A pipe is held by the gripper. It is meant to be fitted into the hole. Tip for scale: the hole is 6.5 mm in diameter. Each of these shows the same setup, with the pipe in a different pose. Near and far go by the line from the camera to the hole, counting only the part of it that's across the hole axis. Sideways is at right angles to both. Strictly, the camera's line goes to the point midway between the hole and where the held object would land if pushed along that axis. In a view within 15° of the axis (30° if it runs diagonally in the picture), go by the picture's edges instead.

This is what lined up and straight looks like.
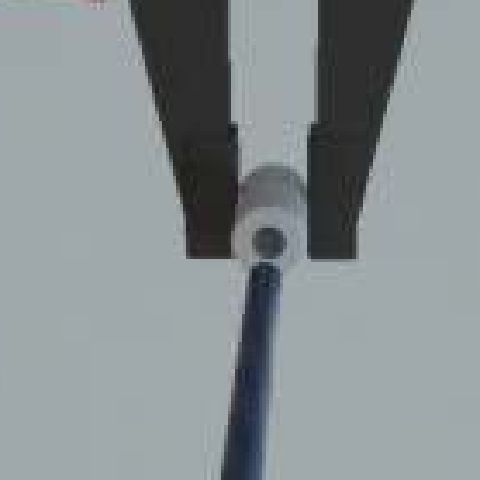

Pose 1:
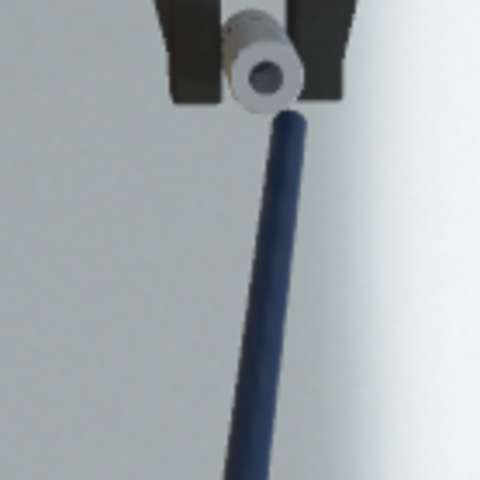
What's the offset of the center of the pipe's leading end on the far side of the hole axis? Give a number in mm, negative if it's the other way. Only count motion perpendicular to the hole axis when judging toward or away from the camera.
-1.1
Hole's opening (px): [266, 78]
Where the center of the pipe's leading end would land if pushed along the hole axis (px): [266, 71]
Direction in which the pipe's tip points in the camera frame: [0.06, -0.70, 0.71]
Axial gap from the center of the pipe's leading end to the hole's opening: 36.5 mm
